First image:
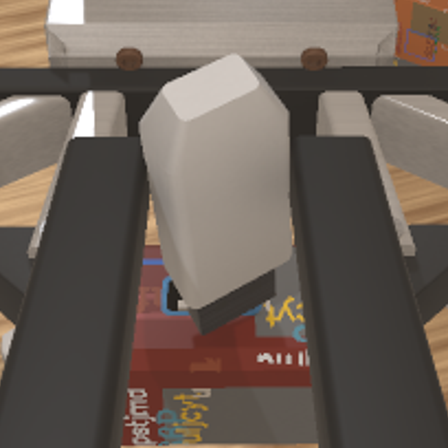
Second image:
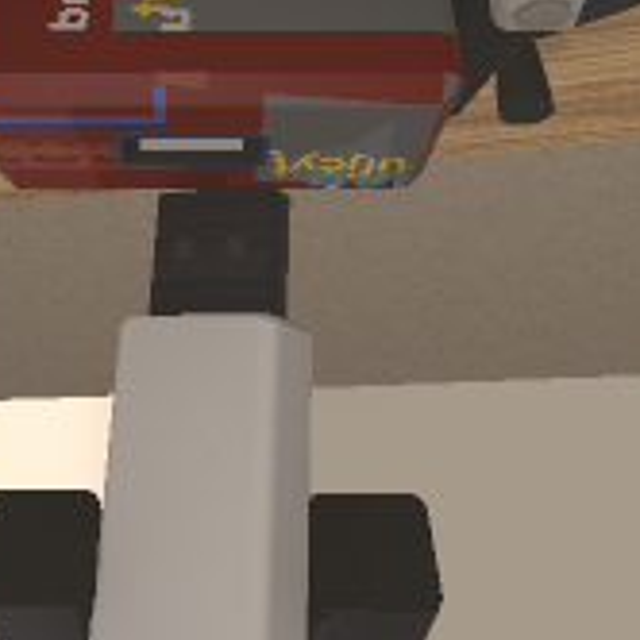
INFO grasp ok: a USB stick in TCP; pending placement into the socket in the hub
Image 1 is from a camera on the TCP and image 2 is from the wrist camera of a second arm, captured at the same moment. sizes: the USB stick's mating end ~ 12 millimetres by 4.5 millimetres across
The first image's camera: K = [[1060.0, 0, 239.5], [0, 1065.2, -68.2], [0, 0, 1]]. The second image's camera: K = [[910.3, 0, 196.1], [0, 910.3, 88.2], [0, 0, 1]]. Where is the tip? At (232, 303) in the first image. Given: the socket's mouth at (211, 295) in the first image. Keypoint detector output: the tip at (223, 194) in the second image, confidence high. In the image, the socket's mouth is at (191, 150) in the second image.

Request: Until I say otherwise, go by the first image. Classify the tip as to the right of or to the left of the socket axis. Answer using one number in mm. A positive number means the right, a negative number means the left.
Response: 3

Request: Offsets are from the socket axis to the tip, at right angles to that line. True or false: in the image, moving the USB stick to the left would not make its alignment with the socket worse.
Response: True

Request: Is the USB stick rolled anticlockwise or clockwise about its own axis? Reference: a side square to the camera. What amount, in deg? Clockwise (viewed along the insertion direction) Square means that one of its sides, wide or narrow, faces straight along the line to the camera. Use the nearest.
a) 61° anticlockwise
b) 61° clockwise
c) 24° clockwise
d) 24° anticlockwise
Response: d

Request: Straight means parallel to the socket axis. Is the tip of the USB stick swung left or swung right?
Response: It's swung right.

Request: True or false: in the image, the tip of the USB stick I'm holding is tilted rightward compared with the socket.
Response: True

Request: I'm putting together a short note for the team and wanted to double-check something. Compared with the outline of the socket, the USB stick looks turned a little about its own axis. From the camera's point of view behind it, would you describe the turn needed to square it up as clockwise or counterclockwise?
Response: Clockwise

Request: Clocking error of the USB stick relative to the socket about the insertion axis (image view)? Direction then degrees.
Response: CCW 28 deg

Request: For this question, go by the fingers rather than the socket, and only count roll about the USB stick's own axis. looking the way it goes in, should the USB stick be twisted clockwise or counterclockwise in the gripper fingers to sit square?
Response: clockwise

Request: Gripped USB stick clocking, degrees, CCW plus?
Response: +28°

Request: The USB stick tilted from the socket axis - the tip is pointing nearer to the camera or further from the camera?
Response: further

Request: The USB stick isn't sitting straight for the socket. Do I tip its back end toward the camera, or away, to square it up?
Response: Away

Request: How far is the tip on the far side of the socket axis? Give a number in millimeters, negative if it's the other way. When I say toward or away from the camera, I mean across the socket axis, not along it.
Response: -3

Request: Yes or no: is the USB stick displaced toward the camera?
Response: Yes
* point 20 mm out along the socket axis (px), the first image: (210, 202)
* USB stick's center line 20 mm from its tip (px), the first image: (224, 225)
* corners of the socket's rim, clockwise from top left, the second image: (121, 137), (261, 137), (258, 163), (125, 162)
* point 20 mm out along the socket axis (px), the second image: (188, 369)
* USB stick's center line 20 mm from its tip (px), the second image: (210, 417)
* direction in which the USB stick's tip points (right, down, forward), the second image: [0.07, -0.92, 0.39]
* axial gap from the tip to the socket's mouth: 3 mm
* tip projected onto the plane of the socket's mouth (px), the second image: (223, 167)
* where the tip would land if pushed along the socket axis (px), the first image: (232, 316)
